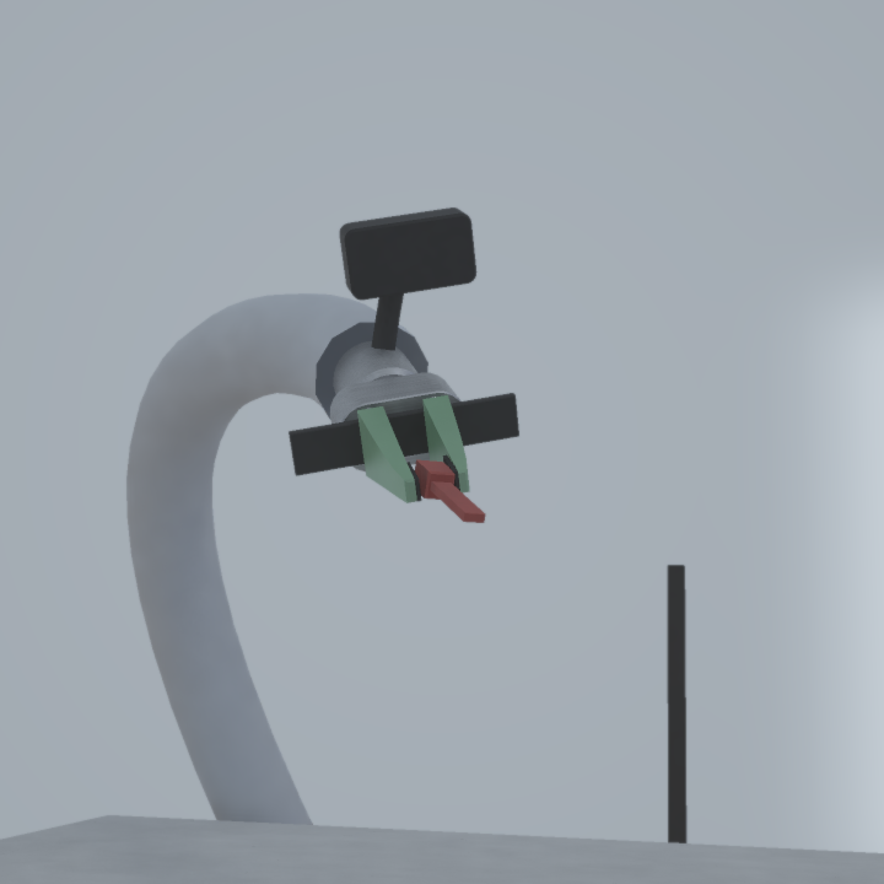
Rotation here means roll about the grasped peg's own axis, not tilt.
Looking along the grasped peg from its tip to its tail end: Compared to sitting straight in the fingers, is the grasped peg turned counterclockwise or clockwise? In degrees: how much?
16 deg clockwise

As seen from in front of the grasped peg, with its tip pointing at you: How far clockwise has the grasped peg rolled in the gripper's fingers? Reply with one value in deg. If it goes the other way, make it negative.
16

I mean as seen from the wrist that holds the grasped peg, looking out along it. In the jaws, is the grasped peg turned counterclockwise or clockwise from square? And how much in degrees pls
16 deg counterclockwise

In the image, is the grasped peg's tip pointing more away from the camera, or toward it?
toward
